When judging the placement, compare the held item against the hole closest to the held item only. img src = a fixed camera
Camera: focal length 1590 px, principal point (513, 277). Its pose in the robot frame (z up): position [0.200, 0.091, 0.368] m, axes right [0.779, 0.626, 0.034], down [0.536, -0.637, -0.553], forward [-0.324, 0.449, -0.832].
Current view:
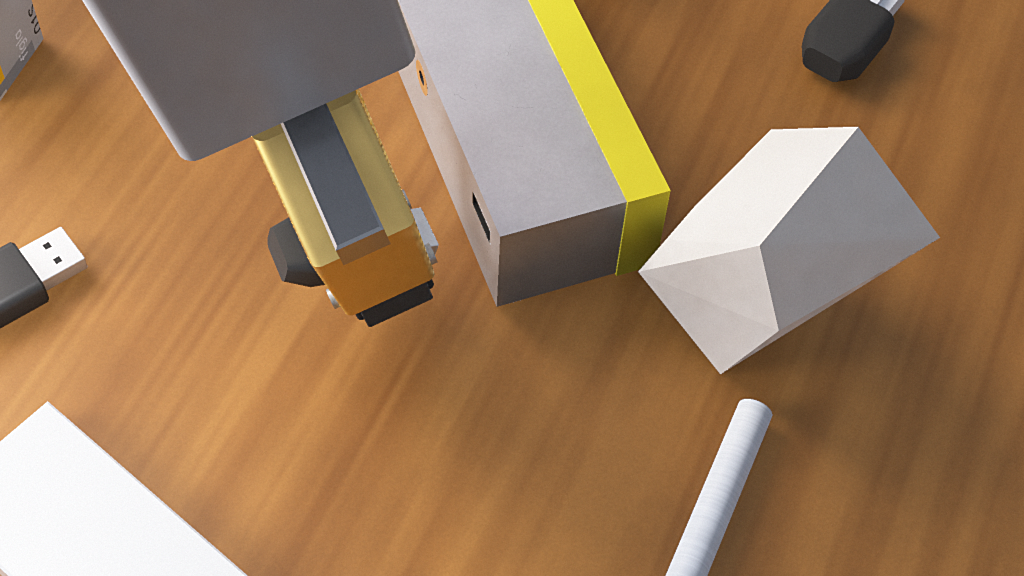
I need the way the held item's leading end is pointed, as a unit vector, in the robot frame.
[0.46, 0.85, -0.26]
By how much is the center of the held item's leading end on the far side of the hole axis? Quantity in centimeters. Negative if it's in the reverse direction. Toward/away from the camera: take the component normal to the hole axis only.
-0.02
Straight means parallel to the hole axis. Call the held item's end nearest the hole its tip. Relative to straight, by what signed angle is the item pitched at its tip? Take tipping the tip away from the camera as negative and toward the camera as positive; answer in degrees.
-14°
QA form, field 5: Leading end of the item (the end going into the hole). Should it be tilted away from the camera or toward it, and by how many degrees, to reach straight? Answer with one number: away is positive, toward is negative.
-14°
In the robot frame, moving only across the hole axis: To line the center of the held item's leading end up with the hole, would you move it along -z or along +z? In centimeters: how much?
0.01 cm -z
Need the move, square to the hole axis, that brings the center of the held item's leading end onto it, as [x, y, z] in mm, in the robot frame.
[-0.1, 0.1, -0.1]
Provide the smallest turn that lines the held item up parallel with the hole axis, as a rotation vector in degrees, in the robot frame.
[13, -8, -3]
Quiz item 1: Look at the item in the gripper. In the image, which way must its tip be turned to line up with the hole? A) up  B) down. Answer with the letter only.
A
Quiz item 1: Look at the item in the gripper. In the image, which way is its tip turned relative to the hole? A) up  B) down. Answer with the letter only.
B
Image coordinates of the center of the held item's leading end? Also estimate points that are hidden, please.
(428, 231)
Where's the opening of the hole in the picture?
(481, 217)
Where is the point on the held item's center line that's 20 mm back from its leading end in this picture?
(350, 243)
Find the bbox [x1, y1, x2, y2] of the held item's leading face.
[417, 206, 439, 256]
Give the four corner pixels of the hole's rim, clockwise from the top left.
(472, 190), (490, 231), (489, 243), (472, 203)
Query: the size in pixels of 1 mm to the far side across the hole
0.9
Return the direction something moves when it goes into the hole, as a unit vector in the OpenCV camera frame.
[0.94, -0.26, 0.21]
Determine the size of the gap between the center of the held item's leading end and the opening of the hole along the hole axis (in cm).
1.35
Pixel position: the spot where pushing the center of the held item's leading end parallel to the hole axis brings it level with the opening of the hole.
(481, 217)
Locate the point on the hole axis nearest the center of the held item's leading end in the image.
(428, 231)
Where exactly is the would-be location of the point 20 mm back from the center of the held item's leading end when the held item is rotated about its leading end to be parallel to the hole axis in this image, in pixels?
(347, 253)
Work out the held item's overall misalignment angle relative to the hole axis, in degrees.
15
